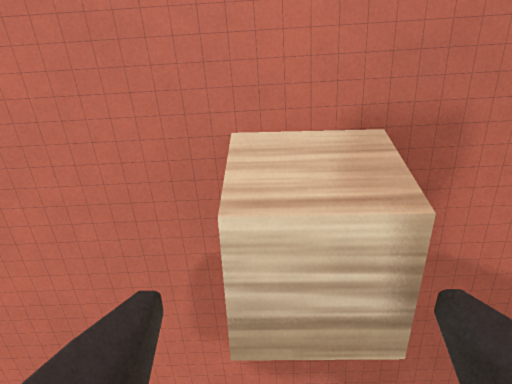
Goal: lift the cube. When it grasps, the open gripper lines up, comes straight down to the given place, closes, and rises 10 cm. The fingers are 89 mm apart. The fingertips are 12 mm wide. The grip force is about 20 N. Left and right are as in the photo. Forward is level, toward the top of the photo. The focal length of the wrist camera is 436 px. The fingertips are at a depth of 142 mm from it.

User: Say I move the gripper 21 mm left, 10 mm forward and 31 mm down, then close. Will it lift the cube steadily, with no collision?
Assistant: No.

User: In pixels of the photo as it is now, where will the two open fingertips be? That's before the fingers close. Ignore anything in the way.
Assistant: (121, 224) and (358, 222)

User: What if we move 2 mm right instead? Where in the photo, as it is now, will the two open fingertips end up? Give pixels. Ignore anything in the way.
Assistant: (167, 302) and (441, 301)

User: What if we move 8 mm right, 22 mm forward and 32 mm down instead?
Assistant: (195, 196) and (441, 194)

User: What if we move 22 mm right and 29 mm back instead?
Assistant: (232, 362) and (481, 361)

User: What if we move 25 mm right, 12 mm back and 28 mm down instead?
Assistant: (241, 273) and (468, 272)

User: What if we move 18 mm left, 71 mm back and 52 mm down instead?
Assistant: (162, 329) and (335, 329)

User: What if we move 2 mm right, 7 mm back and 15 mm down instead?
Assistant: (179, 286) and (424, 285)
